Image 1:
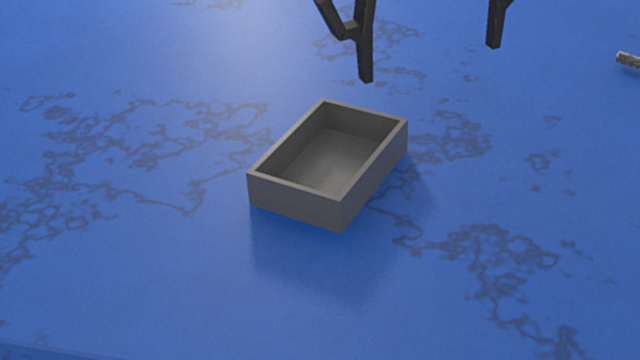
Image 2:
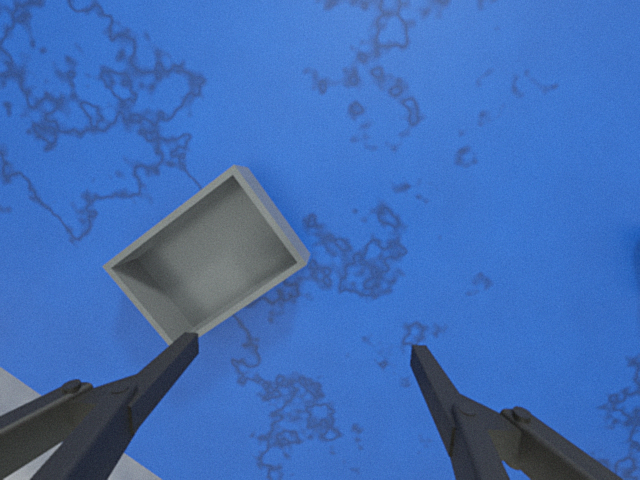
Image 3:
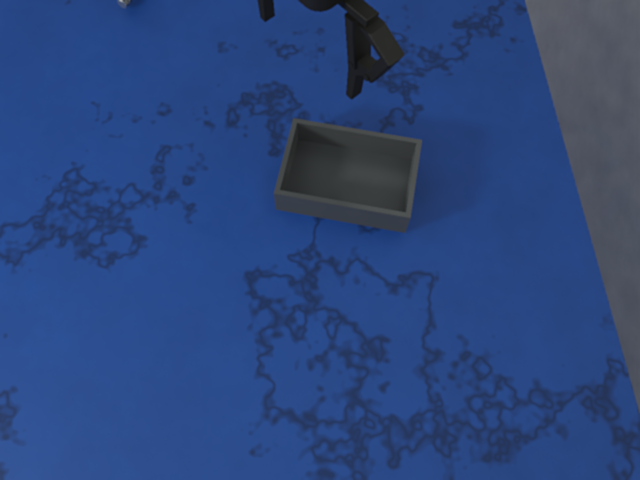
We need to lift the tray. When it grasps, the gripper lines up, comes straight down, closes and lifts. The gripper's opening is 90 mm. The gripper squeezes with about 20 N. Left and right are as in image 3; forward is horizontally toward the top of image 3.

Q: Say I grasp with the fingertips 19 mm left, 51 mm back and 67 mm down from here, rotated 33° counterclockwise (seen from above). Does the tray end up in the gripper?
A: Yes.
